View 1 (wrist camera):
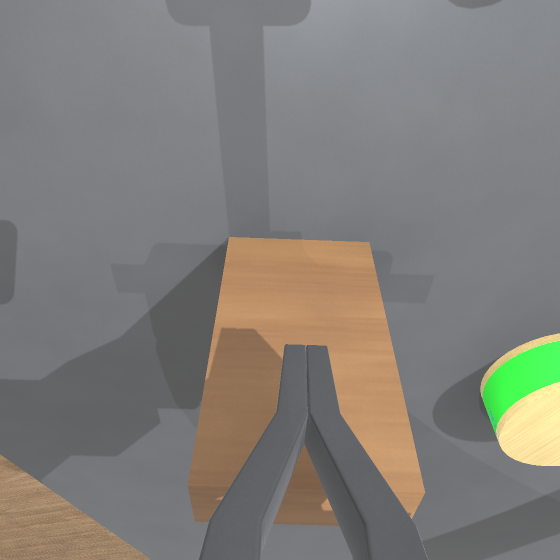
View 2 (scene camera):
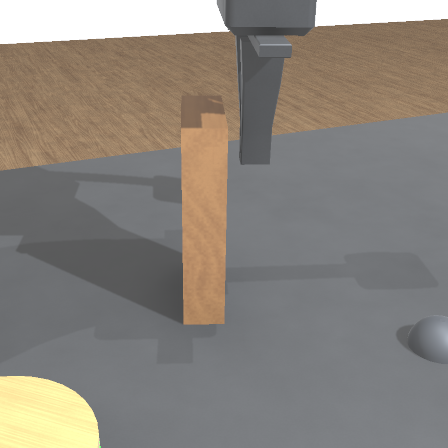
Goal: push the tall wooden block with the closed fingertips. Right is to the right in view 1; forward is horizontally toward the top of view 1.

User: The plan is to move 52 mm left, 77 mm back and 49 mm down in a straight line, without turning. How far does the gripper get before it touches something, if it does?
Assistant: About 12 mm
